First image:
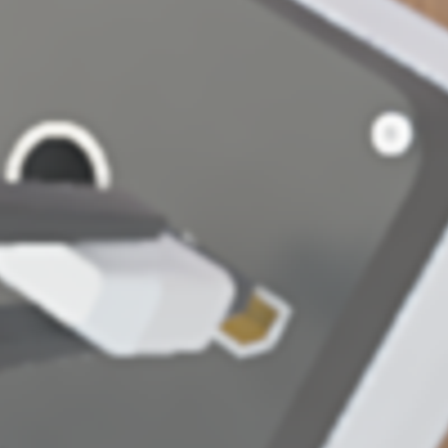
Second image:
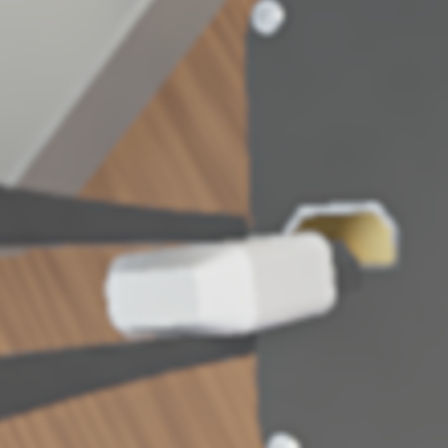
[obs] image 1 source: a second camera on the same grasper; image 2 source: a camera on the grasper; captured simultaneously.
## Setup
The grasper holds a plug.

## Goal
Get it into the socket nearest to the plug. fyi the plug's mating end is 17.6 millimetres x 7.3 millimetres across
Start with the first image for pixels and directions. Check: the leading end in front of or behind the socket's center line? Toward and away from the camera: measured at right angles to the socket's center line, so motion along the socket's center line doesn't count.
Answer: in front
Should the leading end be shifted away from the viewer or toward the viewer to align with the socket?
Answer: away
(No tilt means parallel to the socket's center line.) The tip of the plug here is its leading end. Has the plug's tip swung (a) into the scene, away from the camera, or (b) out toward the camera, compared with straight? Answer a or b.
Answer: a
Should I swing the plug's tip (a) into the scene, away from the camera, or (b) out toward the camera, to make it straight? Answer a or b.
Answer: b
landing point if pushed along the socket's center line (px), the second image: (343, 265)
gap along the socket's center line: 9.8 mm
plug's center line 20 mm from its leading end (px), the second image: (234, 282)
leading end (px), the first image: (196, 275)
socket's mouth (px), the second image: (339, 237)
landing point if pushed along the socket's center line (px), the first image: (231, 272)
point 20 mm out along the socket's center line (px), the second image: (269, 238)
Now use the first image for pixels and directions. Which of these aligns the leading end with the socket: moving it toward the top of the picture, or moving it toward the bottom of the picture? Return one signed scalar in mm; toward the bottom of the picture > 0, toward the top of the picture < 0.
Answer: 3.8
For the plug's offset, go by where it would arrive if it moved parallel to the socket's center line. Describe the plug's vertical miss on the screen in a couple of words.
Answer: Too far up
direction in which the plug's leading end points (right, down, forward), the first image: [0.46, 0.02, 0.89]
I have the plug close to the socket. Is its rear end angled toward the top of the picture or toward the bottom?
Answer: Top
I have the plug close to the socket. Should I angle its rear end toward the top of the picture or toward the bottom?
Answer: Bottom
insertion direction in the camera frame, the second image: [0.53, -0.03, 0.85]
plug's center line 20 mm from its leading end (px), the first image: (124, 273)
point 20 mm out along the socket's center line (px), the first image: (146, 310)
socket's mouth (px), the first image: (220, 300)
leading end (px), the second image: (310, 267)
